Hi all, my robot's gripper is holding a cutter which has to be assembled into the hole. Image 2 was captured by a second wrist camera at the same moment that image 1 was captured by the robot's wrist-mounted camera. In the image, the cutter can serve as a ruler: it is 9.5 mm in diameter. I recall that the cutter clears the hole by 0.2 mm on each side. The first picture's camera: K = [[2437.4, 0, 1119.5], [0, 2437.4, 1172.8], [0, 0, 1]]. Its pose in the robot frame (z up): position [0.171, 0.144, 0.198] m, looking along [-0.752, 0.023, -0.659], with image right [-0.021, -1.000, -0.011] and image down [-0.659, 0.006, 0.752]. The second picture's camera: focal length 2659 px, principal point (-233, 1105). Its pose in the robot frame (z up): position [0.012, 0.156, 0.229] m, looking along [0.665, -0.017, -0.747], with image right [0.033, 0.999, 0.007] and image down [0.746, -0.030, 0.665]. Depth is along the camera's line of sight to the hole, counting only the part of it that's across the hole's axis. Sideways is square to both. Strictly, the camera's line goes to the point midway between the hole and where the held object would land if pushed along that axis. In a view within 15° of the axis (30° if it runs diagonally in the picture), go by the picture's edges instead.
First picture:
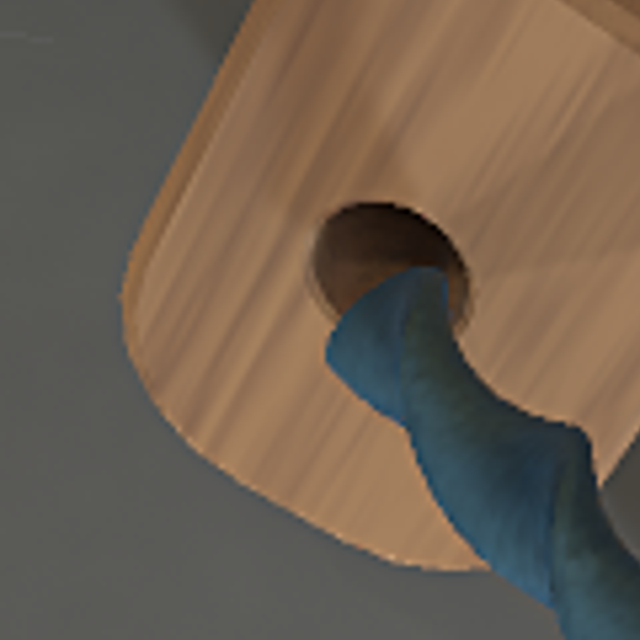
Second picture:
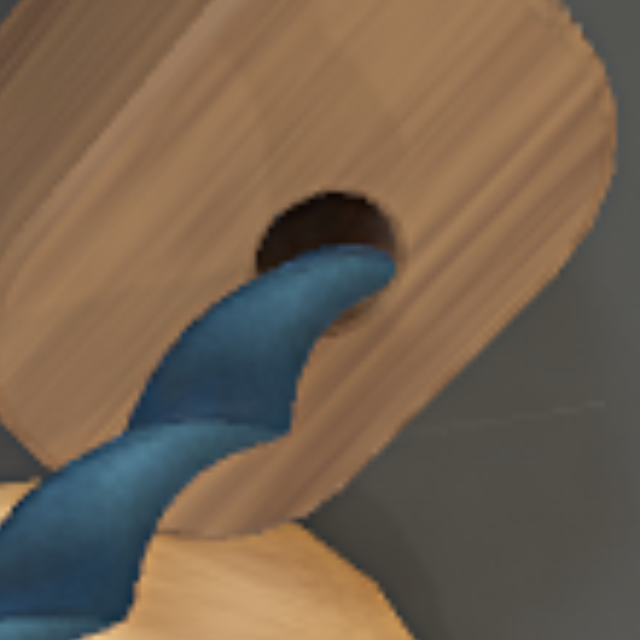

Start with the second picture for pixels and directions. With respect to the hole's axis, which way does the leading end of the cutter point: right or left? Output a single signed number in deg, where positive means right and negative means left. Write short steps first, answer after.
Leading end at (332, 276)
30 mm back along its center line: (141, 485)
If it were straight, that would be at (415, 494)
The difference has a component of 252.9 px left
At about 17.12 px/mm, that's 252.9 / 17.12 = 14.8 mm
Its tail end leans asin(14.8 / 30) = 30° that way, so its leading end points right
Final answer: 30
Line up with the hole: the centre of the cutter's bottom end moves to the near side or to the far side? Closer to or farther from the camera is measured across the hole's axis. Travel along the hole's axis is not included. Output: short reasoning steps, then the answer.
The second picture: leading end at (332, 276), hole at (327, 265)
The first picture: leading end at (386, 318), hole at (389, 279)
Let g be the gap along the axis, d the offset away from the second picture's camera, and s the offset to the right in the second picture
s ≈ 0.0 mm
In the second picture it looks 0.8 mm out along the axis: 0.45 g + 0.89 d = 0.8
In the first picture it looks 2.3 mm out along the axis: 0.54 g - 0.45 d + 0.71 s = 2.3
Solving: g = 3.5 mm, d = -0.9 mm
Final answer: far side
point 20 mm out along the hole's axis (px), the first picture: (318, 453)
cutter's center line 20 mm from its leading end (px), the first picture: (499, 455)
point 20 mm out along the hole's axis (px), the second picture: (379, 400)
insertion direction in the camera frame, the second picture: [-0.01, -0.67, 0.75]
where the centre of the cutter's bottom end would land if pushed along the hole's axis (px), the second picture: (323, 254)
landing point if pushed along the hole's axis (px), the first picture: (397, 290)
